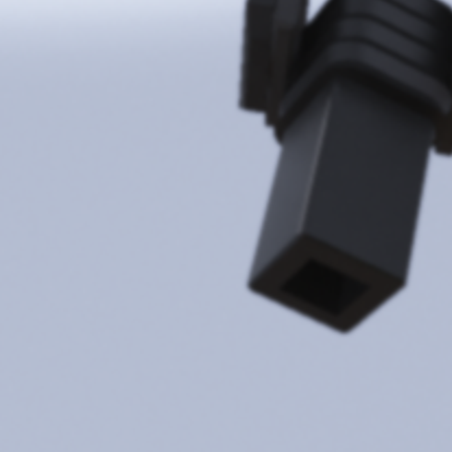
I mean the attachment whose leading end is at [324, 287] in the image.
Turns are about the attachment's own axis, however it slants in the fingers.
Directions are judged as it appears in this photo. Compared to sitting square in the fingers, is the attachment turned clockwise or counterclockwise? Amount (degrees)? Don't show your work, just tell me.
clockwise, 24 deg
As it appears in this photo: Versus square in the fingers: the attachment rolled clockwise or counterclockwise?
clockwise
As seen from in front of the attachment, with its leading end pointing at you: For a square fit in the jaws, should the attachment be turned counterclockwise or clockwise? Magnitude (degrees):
counterclockwise, 24 deg
